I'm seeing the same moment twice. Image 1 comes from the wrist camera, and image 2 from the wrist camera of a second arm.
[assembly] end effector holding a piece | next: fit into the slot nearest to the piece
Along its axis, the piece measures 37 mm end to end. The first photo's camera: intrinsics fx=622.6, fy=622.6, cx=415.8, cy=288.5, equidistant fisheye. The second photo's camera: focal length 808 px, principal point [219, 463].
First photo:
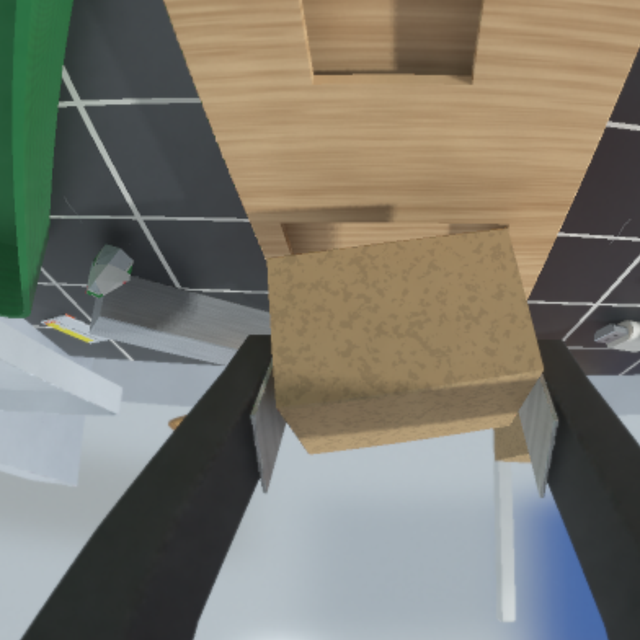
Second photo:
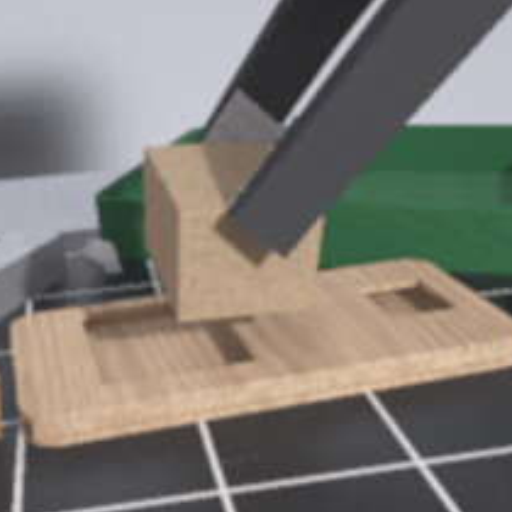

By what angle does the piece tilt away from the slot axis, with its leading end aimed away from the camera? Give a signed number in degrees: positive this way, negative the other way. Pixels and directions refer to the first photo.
3.5

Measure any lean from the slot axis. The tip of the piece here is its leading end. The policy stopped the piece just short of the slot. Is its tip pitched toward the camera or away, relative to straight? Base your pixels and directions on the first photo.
Its tip is pitched away from the camera.

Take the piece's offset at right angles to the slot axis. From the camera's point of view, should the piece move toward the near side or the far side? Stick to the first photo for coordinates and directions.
Toward the far side.

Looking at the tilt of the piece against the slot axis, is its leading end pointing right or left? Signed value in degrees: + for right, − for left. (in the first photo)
-8.6

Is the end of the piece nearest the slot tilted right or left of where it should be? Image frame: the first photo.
left

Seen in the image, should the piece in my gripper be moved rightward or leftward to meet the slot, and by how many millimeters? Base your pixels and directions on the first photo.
Rightward, 1 mm
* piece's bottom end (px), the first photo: [390, 286]
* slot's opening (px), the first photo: [395, 264]
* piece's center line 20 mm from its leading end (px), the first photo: [400, 355]
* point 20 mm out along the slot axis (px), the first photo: [394, 324]
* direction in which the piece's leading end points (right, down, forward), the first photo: [-0.15, -0.88, 0.45]
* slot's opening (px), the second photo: [161, 336]
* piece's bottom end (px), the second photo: [223, 276]
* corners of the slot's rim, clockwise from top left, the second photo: [79, 314], [210, 295], [256, 360], [100, 386]
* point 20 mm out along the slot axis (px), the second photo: [156, 283]
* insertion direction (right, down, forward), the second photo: [0.06, 0.84, 0.54]
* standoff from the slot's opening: 18 mm
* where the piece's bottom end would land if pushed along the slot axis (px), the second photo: [226, 324]
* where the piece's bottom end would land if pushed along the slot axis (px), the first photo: [391, 225]
